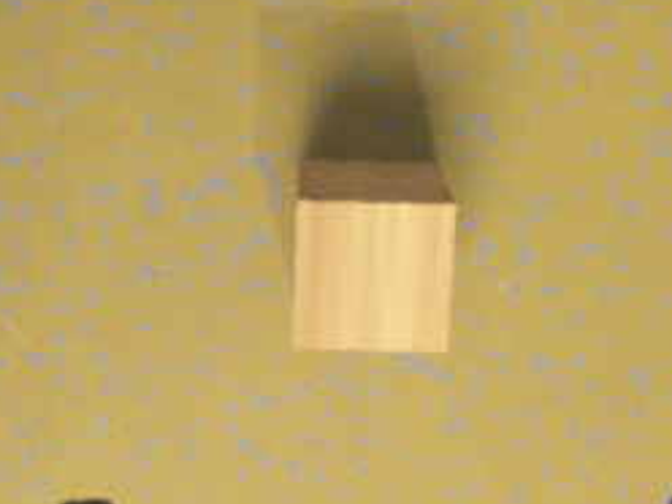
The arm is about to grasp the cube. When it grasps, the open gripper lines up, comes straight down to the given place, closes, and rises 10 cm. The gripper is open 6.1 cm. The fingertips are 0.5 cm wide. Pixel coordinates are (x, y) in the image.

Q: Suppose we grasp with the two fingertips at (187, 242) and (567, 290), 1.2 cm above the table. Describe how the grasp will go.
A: It's held firmly, and lifts cleanly.
